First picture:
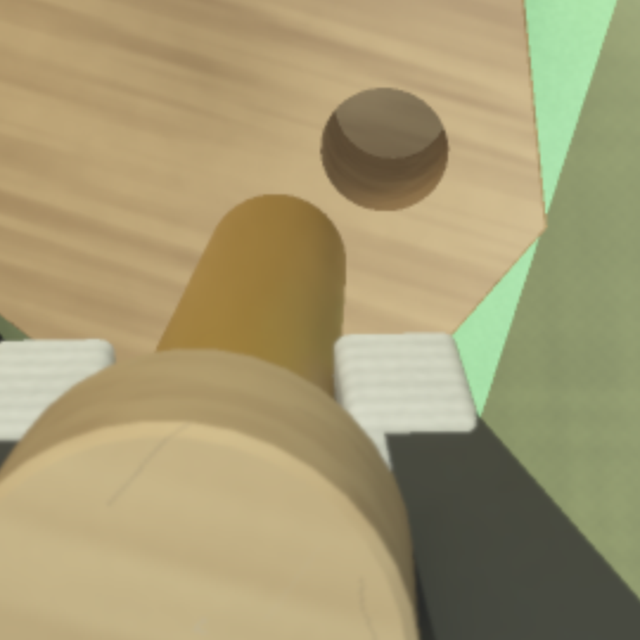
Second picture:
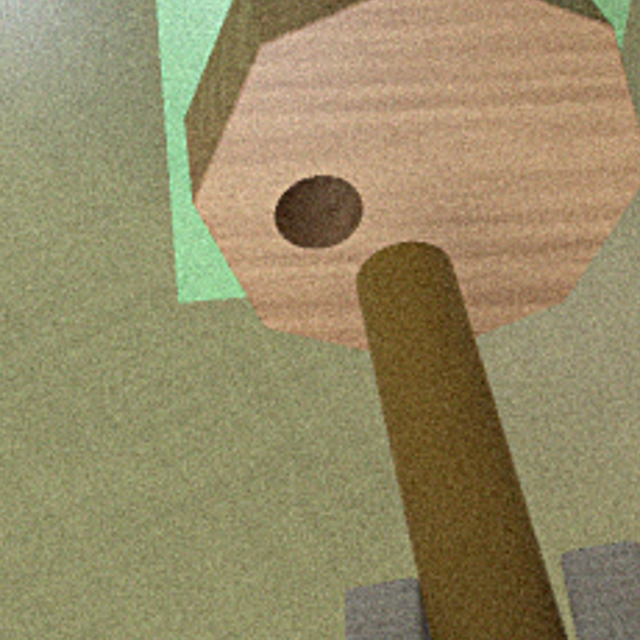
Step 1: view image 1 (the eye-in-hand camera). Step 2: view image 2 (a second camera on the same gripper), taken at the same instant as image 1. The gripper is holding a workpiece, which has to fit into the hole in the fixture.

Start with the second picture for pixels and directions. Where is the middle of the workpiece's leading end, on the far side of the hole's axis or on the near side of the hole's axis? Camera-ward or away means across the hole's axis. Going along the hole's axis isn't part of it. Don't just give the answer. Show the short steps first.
The second picture: tip at (404, 277), hole at (319, 213)
The first picture: tip at (276, 263), hole at (384, 150)
Let g be the gap along the axis, d the offset away from the second picture's camera, and s the offset to the right in the second picture
s ≈ 8.8 mm
In the second picture it looks 10.7 mm out along the axis: 0.58 g + 0.81 d - 0.04 s = 10.7
In the first picture it looks 11.7 mm out along the axis: 0.26 g - 0.96 d + 0.13 s = 11.7
Solving: g = 25.0 mm, d = -4.2 mm
Final answer: Near side
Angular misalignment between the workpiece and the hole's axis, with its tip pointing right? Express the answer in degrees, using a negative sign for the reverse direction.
+3
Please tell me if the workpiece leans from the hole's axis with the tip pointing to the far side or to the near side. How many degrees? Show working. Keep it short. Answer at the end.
If it were straight, the workpiece would be seen about 40° from end-on
It's seen about 47° from end-on
Its back end leans 47 - 40 = 7° to the far side, so its tip points to the near side
Final answer: Near side, 7 degrees
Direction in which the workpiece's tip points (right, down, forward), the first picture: [0.08, -0.10, 0.99]
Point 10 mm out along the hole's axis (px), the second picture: (329, 253)
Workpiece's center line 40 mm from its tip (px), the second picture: (476, 552)
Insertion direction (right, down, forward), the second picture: [-0.16, -0.57, 0.81]
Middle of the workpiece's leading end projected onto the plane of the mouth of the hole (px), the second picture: (369, 173)
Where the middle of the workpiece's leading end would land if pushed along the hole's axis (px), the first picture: (300, 187)
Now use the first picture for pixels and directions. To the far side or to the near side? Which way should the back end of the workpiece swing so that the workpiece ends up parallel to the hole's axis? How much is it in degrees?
Far side, 7 degrees
